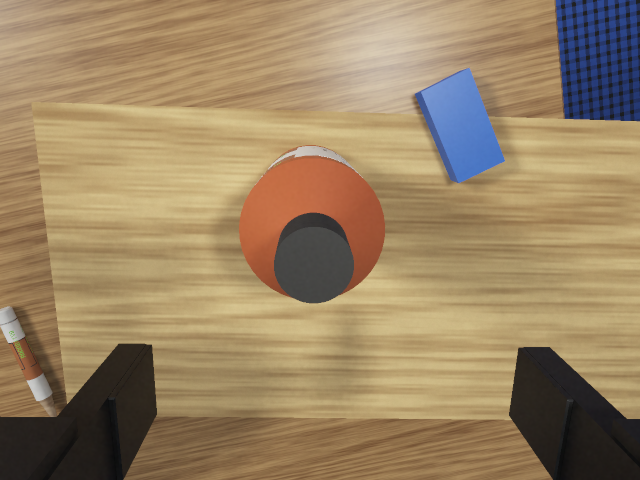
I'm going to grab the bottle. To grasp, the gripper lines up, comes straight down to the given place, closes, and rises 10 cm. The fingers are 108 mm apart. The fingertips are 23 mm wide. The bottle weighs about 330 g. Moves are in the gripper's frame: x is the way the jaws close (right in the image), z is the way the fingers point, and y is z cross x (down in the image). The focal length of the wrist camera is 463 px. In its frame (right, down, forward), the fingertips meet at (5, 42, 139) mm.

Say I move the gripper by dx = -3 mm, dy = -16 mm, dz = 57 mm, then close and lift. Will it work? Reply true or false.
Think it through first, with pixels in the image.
Open fingertips: (188, 270) and (451, 273)
Their height above the table: 141 mm
Way in: clear.
The fingers overlap it by 28 mm from their tips.
Width at the pads: 28 mm
Once gripped, the pads press on it head-on.
Weight: about 330 g
Center of mass: (311, 211), 8 mm horizontally from the middle of where it's gripped
The pads can hold that.
Answer: true
